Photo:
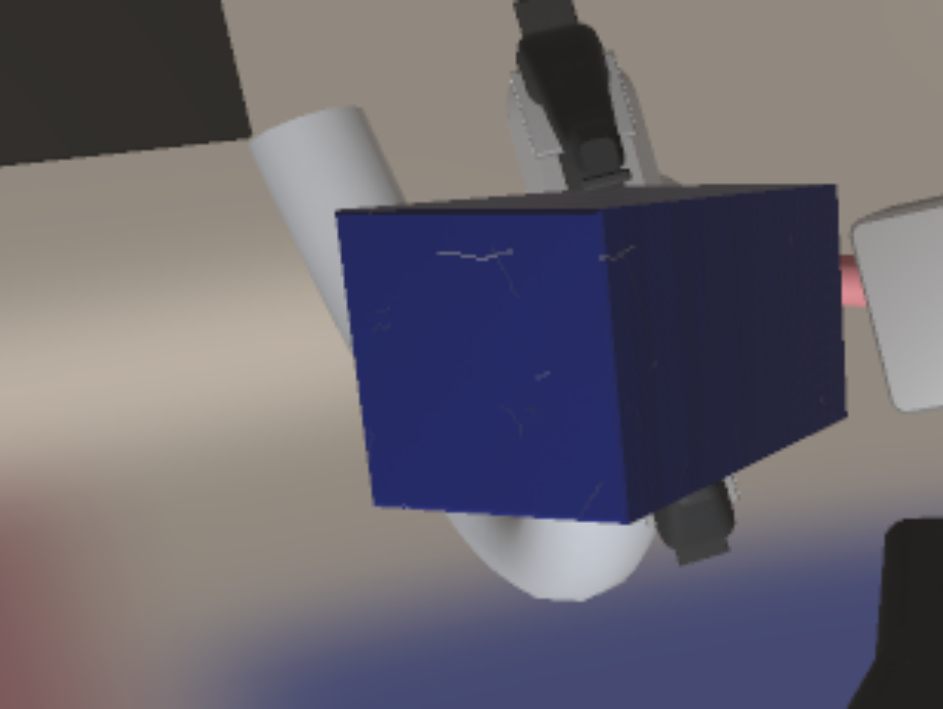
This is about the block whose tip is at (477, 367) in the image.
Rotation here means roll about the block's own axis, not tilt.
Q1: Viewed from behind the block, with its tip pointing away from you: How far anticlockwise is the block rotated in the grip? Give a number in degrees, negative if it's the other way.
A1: 11
